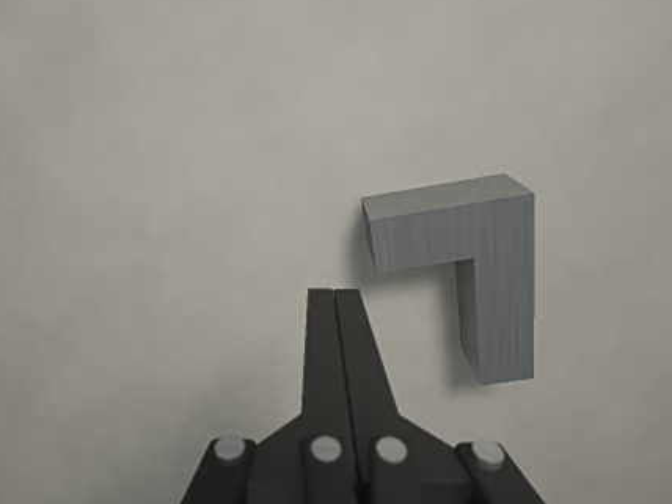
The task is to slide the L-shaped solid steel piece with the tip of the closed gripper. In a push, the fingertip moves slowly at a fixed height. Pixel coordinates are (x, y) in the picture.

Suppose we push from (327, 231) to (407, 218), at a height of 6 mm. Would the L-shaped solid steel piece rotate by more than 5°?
Yes.
